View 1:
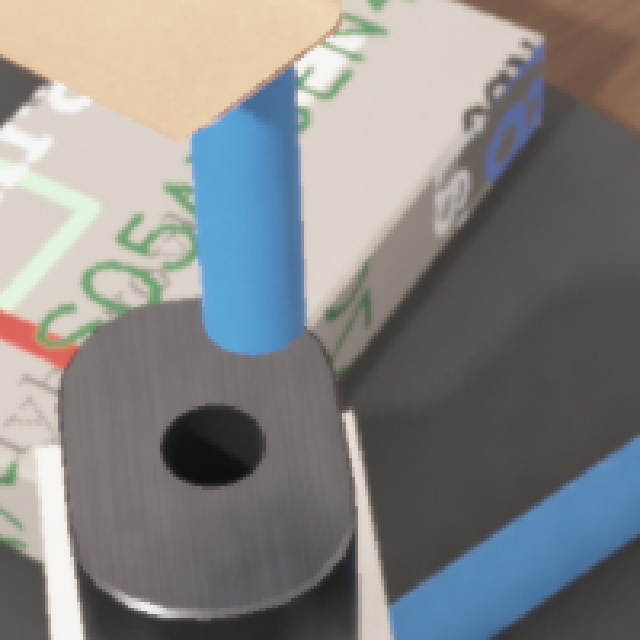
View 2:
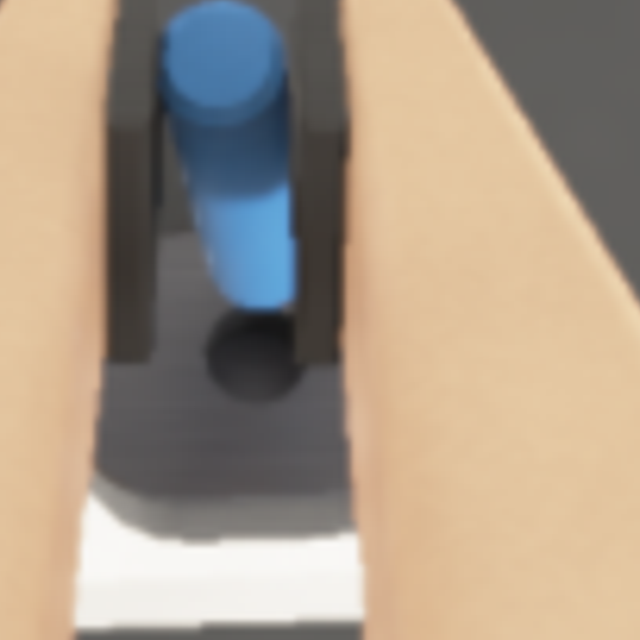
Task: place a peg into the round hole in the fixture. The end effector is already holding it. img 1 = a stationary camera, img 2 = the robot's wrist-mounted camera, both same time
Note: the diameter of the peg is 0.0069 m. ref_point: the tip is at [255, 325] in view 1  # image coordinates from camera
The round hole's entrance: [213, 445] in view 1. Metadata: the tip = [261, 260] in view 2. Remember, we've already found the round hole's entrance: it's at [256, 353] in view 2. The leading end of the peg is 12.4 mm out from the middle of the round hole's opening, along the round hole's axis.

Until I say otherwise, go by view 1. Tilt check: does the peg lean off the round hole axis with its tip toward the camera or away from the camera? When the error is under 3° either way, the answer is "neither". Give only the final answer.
Toward

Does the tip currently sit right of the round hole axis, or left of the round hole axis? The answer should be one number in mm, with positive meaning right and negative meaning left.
3.5
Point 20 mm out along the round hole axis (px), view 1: [197, 252]
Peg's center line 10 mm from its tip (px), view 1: [249, 215]
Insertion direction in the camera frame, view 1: [0.02, 0.69, 0.73]
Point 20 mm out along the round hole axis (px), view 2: [261, 282]
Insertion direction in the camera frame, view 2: [0.02, 0.29, 0.96]
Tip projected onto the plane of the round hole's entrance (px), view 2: [258, 305]
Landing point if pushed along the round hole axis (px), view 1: [262, 442]
